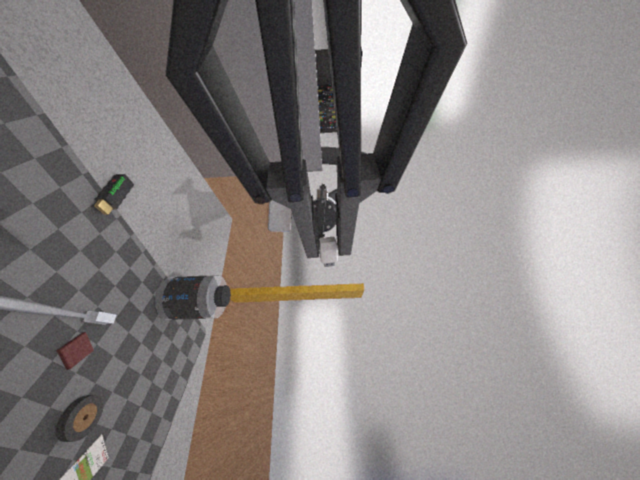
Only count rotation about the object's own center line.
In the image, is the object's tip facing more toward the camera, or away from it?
away
